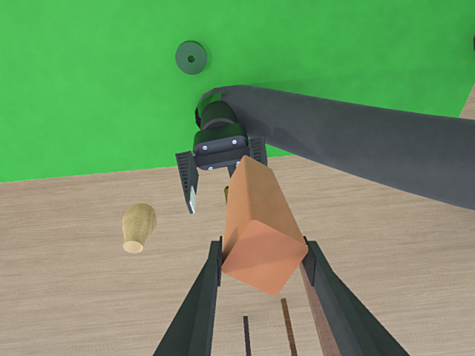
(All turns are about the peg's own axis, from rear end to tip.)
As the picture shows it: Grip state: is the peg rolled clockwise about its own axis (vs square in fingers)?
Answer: yes
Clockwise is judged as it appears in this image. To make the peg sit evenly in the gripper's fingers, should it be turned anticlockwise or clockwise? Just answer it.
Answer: anticlockwise
